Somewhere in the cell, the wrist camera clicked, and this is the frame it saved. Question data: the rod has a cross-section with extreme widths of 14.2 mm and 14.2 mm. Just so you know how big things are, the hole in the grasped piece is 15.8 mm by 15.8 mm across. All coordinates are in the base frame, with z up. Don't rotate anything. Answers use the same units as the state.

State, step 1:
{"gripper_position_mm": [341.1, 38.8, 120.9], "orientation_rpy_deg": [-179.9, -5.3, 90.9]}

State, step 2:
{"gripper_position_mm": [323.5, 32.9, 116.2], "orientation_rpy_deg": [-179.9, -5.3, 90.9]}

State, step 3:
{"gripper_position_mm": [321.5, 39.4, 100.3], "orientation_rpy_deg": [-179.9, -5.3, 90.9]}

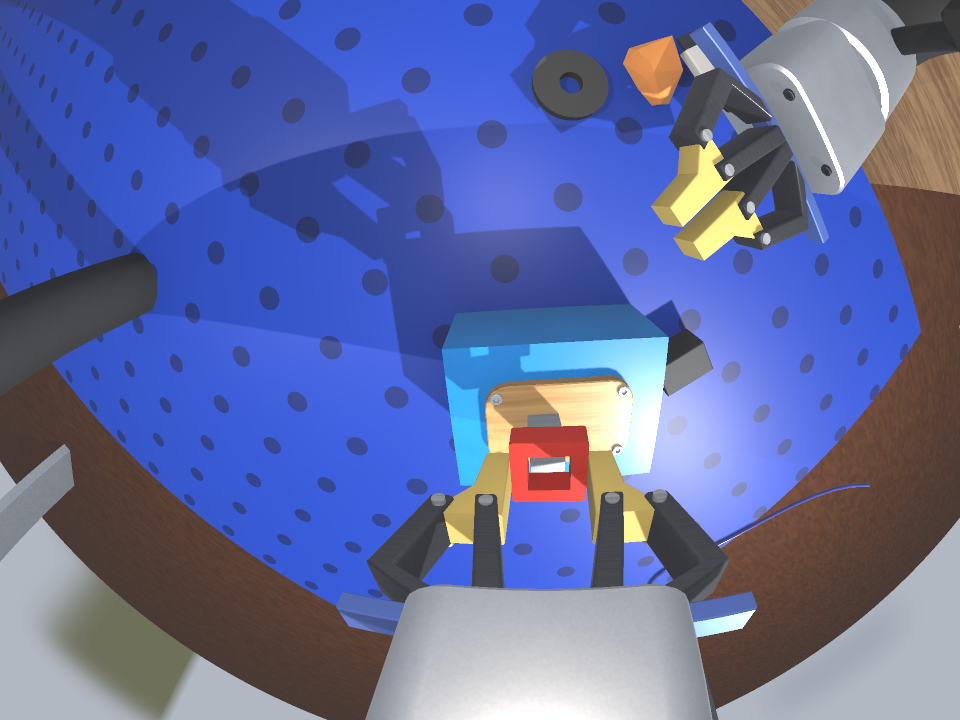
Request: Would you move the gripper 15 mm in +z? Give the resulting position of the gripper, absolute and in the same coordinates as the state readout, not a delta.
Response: [321.5, 39.4, 115.3]

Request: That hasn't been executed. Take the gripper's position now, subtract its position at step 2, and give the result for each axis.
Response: [-2.0, 6.5, -15.9]
